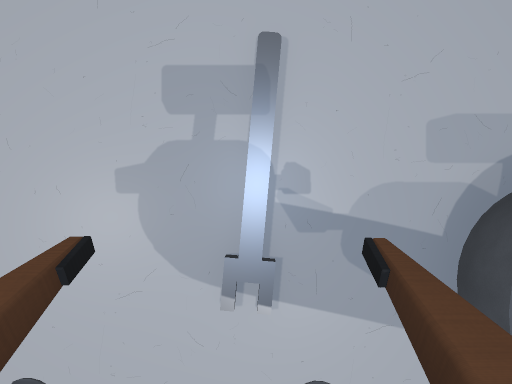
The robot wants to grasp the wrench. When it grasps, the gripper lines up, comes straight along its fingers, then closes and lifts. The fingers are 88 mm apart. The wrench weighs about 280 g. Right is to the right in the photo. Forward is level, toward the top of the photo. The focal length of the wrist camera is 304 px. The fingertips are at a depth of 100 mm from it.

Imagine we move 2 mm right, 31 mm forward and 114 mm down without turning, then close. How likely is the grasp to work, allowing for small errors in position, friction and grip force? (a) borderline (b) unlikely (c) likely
a

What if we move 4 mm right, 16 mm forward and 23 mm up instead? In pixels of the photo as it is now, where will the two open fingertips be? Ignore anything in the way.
(60, 195) and (409, 197)

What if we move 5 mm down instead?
(101, 240) and (358, 242)

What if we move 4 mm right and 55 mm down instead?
(161, 223) and (334, 224)

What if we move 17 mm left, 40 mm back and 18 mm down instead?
(77, 335) and (302, 337)

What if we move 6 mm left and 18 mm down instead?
(104, 234) and (331, 235)

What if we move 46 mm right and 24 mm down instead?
(238, 232) and (456, 233)
